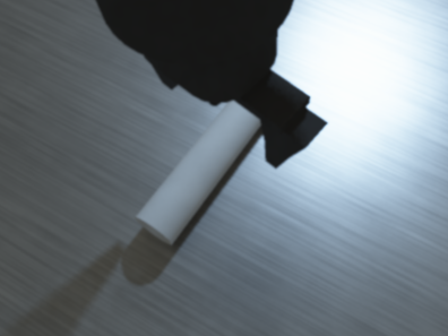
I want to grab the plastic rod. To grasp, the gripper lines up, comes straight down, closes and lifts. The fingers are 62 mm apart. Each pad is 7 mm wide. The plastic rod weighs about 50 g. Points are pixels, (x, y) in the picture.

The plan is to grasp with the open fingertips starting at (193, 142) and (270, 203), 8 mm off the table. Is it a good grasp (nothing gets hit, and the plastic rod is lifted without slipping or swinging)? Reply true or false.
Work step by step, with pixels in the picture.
Way in: clear.
The fingers overlap it by 17 mm from their tips.
Width at the pads: 24 mm
Once gripped, the pads press on it head-on.
Weight: about 50 g
Center of mass: (213, 153), 1 mm horizontally from the middle of where it's gripped
The pads can hold that.
Answer: true
